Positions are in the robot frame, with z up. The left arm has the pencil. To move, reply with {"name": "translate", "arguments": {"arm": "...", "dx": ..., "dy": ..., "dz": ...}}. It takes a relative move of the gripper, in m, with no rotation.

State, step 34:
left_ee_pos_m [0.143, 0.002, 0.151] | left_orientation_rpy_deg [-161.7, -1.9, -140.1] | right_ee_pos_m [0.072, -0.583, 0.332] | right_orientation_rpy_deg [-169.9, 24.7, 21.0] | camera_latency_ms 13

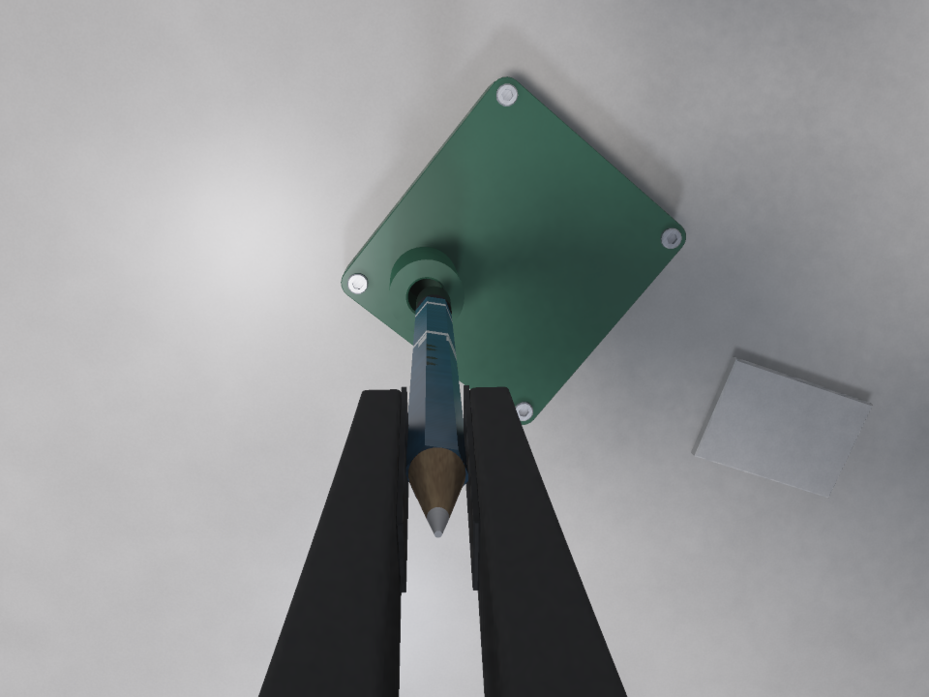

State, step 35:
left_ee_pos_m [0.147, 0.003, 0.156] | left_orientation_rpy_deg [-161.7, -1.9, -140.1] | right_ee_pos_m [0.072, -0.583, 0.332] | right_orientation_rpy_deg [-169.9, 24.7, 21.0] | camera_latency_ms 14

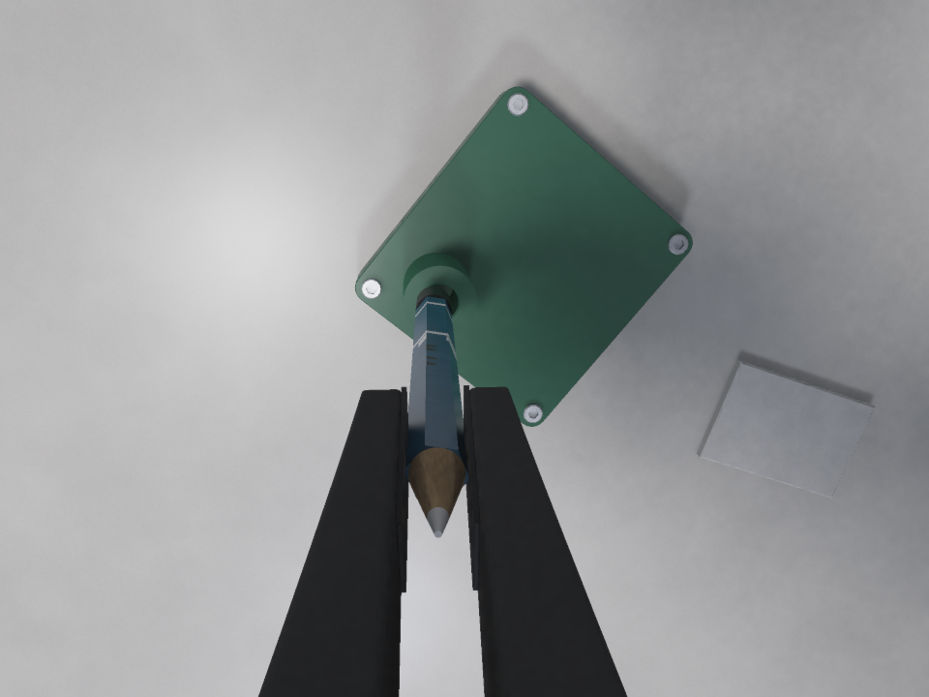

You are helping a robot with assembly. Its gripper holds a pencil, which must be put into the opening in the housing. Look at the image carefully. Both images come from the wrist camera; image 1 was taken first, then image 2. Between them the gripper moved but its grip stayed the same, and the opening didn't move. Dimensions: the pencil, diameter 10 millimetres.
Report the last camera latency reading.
14 ms

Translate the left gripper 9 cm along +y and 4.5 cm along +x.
{"name": "translate", "arguments": {"arm": "left", "dx": 0.045, "dy": 0.090, "dz": 0.000}}
